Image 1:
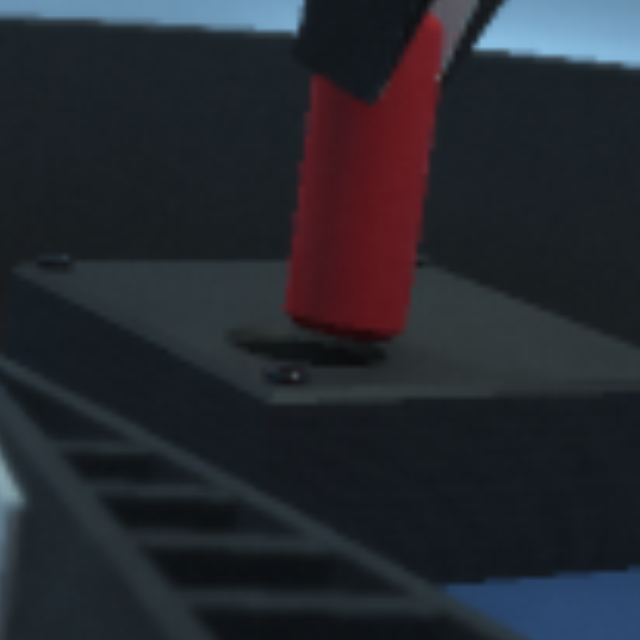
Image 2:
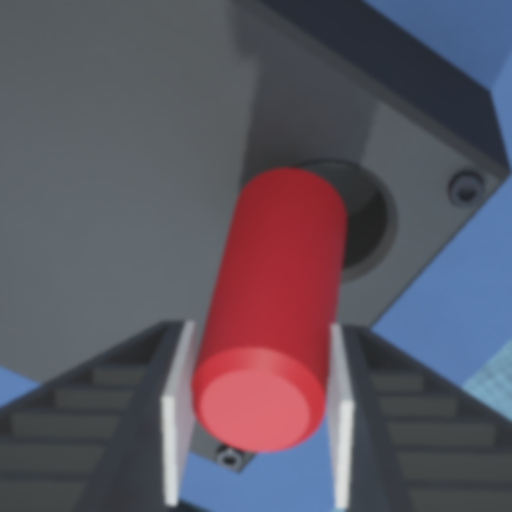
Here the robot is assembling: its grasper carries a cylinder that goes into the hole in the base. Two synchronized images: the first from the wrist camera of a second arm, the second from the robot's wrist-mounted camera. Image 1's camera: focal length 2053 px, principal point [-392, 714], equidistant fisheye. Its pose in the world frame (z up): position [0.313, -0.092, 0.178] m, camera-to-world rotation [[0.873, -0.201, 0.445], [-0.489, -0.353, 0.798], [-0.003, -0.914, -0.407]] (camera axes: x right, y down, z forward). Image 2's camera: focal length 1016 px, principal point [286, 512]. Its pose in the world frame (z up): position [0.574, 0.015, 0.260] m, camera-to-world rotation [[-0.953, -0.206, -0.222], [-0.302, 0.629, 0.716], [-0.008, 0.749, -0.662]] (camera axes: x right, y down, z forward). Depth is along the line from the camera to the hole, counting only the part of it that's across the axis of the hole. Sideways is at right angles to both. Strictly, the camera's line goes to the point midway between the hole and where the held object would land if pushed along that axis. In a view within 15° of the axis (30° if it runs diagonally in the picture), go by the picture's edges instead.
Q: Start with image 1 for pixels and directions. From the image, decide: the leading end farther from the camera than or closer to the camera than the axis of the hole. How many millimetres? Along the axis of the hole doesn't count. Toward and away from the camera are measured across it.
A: Farther, 4.0 mm

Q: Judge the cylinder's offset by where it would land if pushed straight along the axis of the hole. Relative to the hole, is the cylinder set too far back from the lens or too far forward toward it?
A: Too far back from the lens, 4.0 mm.

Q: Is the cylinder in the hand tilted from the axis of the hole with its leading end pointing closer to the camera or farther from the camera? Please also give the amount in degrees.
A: Closer, 5 deg

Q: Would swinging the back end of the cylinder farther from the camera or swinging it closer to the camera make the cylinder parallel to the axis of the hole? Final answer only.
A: Closer
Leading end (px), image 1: [342, 331]
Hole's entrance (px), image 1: [305, 345]
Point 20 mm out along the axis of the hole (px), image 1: [317, 211]
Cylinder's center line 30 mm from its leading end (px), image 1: [369, 131]
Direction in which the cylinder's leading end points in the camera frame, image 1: [-0.07, 0.93, 0.35]
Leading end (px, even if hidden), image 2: [291, 213]
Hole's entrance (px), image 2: [325, 225]
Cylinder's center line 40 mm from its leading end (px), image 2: [262, 370]
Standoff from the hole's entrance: 1.8 mm
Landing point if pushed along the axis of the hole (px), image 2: [291, 207]
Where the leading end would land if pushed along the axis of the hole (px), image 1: [341, 343]
